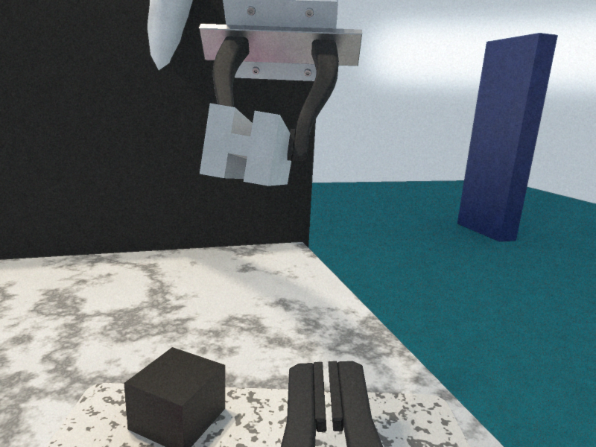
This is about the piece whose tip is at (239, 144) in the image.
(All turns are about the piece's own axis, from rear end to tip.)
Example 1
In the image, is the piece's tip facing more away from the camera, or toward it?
Toward
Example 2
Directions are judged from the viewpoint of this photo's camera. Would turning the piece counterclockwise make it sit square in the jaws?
Yes
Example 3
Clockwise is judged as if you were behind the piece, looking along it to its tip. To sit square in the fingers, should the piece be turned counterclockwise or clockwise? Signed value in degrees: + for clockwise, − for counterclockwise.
7
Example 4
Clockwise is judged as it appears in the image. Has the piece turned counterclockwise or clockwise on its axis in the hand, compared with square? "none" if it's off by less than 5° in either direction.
Clockwise
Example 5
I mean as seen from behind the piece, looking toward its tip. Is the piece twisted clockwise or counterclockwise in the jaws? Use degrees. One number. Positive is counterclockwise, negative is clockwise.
7
